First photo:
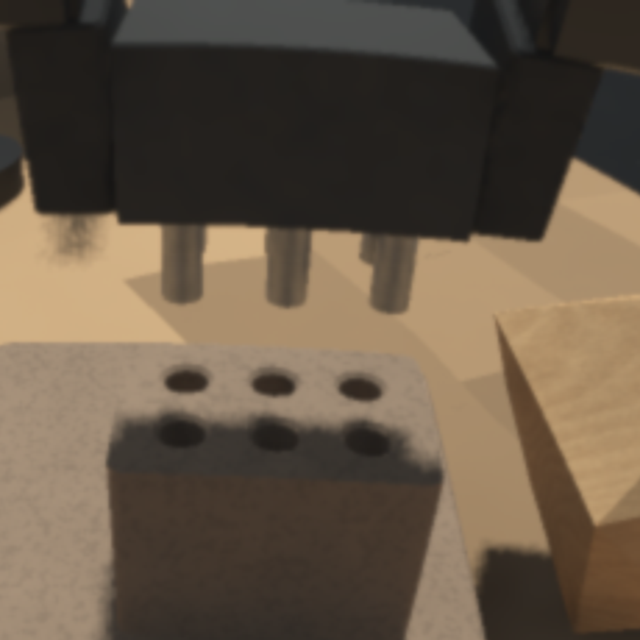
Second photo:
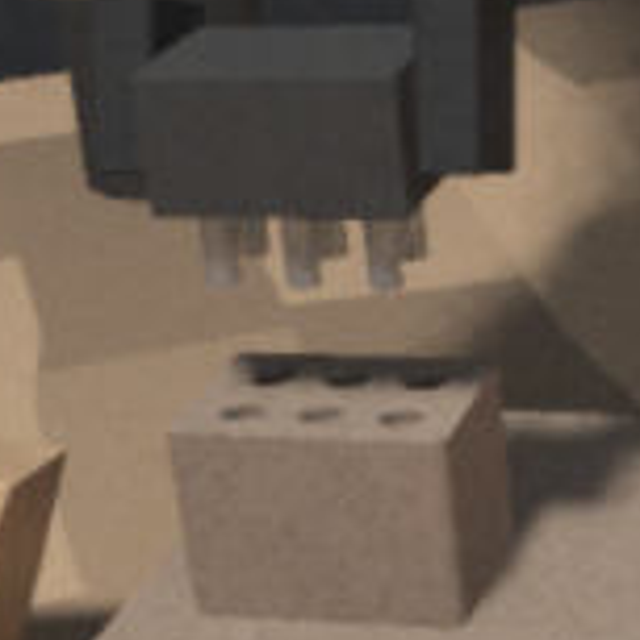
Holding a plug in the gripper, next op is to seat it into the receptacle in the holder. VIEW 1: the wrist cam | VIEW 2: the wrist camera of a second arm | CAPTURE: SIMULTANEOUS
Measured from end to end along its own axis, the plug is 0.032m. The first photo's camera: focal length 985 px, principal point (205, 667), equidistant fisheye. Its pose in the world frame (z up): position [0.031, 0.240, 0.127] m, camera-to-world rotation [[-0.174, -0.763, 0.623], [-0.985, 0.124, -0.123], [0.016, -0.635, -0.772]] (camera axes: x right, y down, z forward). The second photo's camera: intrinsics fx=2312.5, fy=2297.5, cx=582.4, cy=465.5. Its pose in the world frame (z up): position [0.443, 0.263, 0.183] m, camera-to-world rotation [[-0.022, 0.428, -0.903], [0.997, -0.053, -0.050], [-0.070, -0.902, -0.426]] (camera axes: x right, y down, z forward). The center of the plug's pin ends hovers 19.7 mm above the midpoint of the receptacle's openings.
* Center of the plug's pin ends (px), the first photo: (284, 274)
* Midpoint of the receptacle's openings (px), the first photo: (275, 406)
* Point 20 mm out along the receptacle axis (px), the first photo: (284, 273)
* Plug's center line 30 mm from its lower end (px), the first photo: (300, 37)
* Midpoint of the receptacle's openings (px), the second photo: (335, 394)
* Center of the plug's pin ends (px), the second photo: (318, 269)
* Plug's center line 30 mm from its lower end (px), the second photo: (293, 64)
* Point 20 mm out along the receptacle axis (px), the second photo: (319, 266)
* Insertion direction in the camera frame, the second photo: [0.07, 0.90, 0.43]
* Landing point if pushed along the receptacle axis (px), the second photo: (334, 395)
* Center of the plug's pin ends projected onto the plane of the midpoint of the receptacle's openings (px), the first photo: (274, 405)
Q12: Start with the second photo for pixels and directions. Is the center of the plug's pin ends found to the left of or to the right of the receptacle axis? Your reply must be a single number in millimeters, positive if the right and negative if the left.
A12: 0
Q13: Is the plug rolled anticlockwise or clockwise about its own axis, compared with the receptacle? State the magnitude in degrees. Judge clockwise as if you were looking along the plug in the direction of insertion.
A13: 0.0°
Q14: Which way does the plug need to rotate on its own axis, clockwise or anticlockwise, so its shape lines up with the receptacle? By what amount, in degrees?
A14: 0.0°
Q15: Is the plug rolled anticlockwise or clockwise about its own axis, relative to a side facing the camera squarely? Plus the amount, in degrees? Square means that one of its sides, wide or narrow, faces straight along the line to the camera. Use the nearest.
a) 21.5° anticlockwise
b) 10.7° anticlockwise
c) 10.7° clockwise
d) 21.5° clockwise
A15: d
